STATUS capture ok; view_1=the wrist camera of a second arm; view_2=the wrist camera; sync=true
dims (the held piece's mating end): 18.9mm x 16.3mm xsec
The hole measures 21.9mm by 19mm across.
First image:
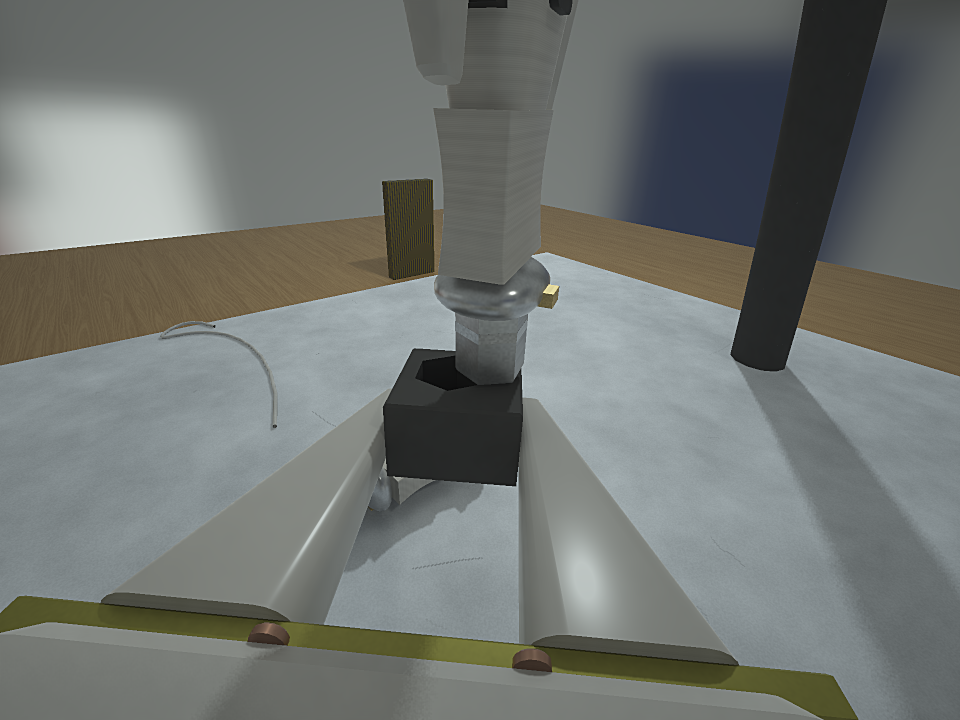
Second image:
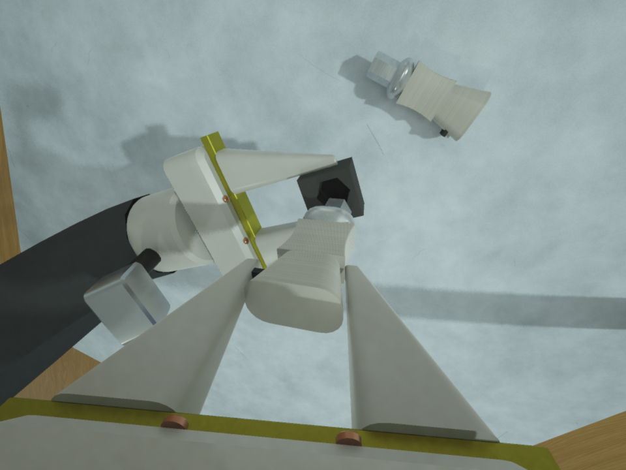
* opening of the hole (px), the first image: (452, 371)
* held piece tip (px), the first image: (490, 368)
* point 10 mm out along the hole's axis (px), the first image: (453, 338)
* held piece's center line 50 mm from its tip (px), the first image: (497, 170)
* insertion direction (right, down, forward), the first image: [-0.04, 0.90, 0.43]
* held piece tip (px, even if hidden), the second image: (337, 210)
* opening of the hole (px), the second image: (333, 194)
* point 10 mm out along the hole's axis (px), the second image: (331, 200)
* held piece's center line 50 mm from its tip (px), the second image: (316, 252)
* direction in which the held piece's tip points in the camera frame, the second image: [0.26, -0.48, 0.83]
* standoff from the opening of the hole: 1.9 mm
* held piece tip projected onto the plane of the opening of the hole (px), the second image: (337, 208)
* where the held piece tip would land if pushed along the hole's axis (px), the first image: (489, 374)
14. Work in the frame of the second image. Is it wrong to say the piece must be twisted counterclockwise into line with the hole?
No
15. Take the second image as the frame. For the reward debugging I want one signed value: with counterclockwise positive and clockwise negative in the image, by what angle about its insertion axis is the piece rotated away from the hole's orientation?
-17°
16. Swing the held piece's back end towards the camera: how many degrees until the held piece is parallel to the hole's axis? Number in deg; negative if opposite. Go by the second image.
2
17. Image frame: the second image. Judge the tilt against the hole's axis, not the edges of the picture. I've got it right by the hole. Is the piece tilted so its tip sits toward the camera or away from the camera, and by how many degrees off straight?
Tip toward the camera, 2°
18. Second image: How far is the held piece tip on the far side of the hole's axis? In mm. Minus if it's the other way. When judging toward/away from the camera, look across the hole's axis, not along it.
8.8
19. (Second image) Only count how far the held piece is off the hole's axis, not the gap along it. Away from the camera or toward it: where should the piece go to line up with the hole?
Toward it
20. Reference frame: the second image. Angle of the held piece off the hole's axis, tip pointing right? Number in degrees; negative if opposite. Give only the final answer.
5
